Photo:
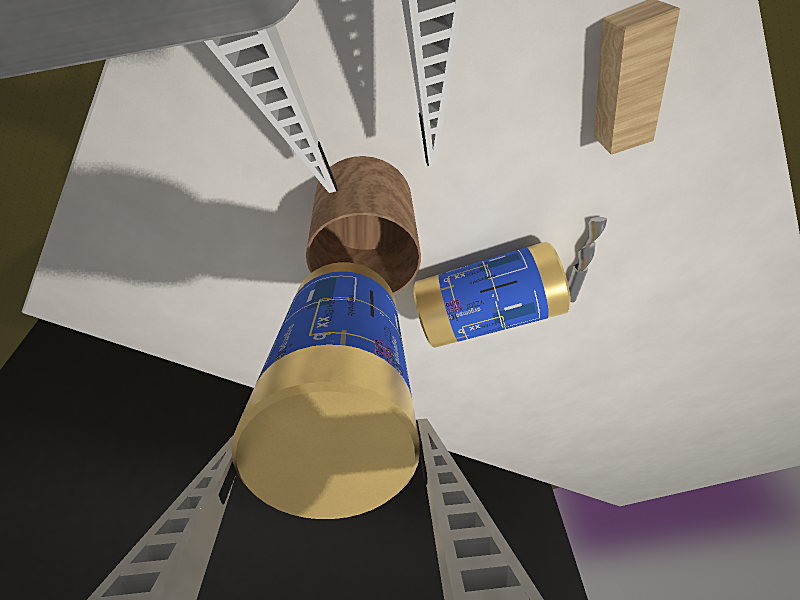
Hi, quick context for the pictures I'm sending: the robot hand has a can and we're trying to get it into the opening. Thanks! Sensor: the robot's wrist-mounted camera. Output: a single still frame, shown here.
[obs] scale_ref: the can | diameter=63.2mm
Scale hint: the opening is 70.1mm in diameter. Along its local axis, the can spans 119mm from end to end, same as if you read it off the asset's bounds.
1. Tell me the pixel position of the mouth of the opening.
(364, 261)

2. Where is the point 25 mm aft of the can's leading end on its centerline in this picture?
(343, 328)

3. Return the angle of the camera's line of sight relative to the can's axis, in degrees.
26

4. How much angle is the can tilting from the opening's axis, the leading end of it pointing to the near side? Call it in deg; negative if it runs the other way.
-23

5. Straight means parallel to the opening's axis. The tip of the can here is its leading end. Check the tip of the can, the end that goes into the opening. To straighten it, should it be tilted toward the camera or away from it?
Toward the camera

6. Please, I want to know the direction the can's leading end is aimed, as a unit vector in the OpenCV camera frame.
[-0.08, -0.43, 0.90]

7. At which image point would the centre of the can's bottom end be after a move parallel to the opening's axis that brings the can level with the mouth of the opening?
(346, 282)

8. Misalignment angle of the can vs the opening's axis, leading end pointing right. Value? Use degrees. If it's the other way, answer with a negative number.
1

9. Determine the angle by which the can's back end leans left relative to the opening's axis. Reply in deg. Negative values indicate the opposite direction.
1

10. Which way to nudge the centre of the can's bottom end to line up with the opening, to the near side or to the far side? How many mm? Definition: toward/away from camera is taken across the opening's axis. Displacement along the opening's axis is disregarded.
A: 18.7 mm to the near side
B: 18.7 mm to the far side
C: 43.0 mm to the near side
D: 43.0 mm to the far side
A

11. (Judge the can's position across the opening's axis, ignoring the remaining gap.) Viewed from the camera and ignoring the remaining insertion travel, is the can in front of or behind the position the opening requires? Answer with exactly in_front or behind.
behind

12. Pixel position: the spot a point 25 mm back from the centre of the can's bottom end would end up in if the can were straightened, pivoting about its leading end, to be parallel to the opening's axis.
(344, 341)

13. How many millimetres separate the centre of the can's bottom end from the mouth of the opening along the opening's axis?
24.3 mm
